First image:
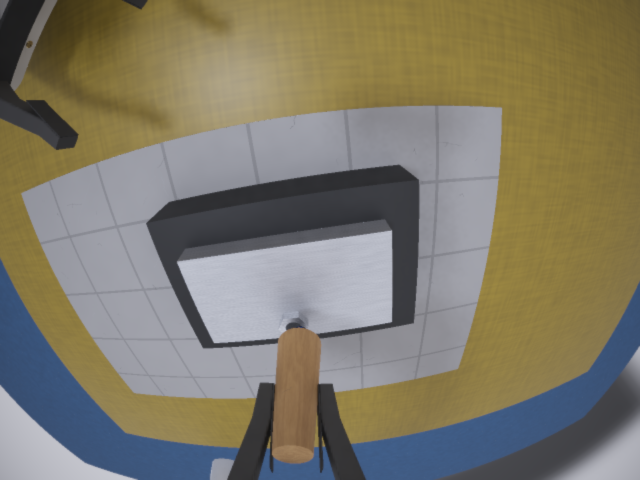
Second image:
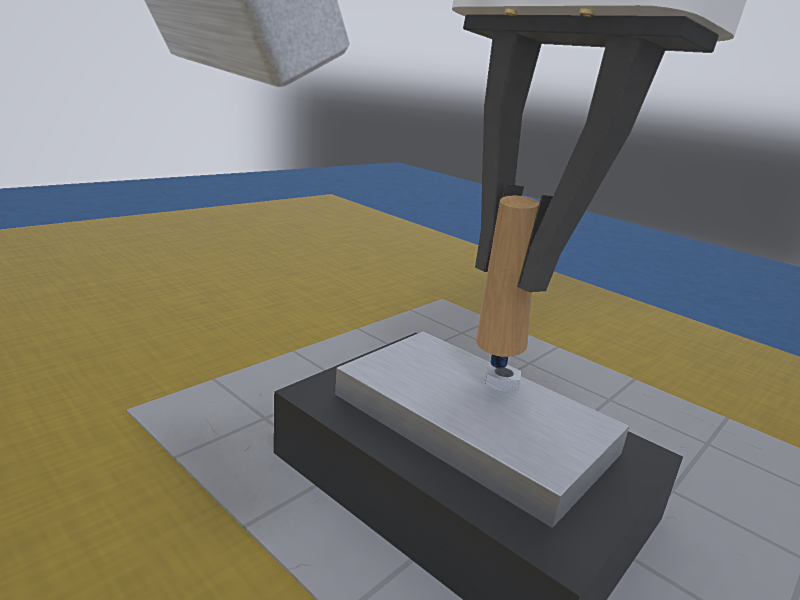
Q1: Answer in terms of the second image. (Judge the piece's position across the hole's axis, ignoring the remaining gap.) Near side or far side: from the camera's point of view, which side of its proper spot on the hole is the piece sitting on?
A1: Far side
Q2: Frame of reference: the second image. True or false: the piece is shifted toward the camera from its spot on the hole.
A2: False
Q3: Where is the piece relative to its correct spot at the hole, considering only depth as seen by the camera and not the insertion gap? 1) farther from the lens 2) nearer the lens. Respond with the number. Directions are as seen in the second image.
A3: 1
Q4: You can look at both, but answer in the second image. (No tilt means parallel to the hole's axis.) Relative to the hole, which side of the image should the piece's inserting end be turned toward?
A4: Left
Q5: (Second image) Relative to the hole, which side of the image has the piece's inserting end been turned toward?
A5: Right
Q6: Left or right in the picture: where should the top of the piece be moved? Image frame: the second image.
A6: Right
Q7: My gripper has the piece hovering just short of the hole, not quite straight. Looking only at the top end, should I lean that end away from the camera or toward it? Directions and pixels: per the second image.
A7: Away from the camera.
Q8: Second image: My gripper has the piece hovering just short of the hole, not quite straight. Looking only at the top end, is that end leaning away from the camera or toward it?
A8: Toward the camera.
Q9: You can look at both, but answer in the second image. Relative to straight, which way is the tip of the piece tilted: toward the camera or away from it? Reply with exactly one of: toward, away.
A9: away
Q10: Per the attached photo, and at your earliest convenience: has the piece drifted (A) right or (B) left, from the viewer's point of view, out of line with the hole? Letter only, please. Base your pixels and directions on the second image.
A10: B
